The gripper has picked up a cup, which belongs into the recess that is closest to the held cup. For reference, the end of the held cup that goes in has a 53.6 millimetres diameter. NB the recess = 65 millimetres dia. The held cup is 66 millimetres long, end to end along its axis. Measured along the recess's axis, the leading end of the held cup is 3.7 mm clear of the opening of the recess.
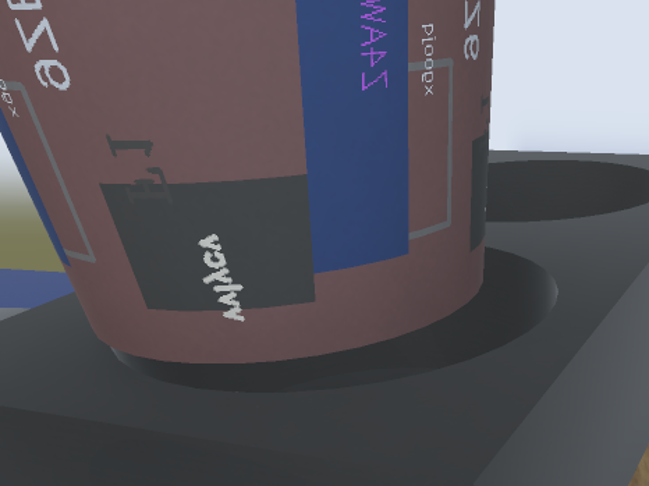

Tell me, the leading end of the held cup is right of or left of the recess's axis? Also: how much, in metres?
0.0064 m left
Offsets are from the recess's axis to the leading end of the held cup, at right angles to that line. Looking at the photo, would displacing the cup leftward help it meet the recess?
No
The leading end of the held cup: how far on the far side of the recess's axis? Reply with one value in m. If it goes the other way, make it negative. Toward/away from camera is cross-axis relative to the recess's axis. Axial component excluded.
-0.0035
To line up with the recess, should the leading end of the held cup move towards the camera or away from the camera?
away
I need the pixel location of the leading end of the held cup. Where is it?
(297, 288)
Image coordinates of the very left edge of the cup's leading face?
(95, 312)
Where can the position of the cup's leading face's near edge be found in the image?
(304, 357)
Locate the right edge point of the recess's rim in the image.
(548, 272)
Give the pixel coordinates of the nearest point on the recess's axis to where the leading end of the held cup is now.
(341, 275)
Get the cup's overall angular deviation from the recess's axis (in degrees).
0
